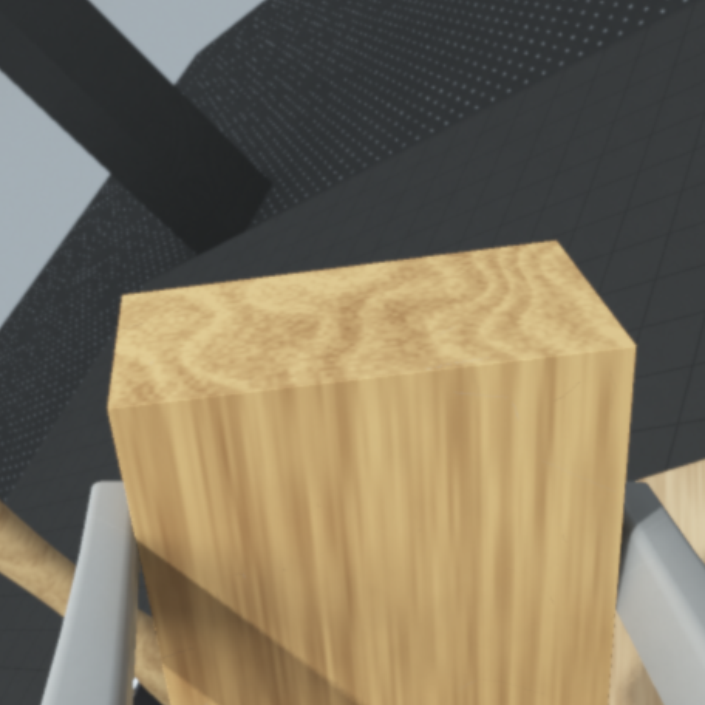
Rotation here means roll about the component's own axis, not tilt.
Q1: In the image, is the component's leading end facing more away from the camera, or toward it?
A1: Away

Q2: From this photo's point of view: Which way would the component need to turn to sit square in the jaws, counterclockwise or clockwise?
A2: Clockwise
